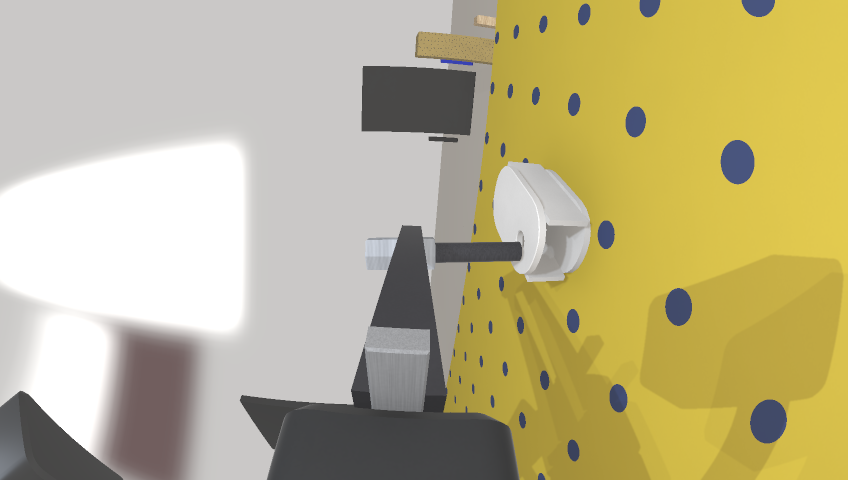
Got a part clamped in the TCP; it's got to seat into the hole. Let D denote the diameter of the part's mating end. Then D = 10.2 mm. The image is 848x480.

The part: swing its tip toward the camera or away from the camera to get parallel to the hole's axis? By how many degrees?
Away, 3 deg
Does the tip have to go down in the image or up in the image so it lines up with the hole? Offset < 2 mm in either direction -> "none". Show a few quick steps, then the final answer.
Tip at (518, 251), hole at (519, 241)
Gap along the axis ≈ 1.1 mm
Pushed straight in, it lands at (520, 251)
Its miss has a component of 10.2 px down in the image
Scale that way ≈ 1.89 px/mm
Offset = 10.2 / 1.89 = 5.4 mm
=> Up
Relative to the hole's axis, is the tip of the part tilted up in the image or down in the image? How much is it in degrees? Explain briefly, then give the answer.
Tip at (518, 251)
50 mm back along its center line: (423, 252)
If it were straight, that would be at (424, 251)
The difference has a component of 1.9 px down in the image
At about 2.01 px/mm, that's 1.9 / 2.01 = 0.9 mm
Its rear end leans asin(0.9 / 50) = 1° that way, so its tip points up in the image
=> Up, 1 deg
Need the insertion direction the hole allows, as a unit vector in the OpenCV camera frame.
[0.99, 0.01, 0.11]
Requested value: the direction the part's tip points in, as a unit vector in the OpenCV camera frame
[1.00, -0.01, 0.05]
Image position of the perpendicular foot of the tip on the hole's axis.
(517, 241)
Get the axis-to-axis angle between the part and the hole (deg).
4 deg
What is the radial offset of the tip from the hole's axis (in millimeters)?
5.6 mm
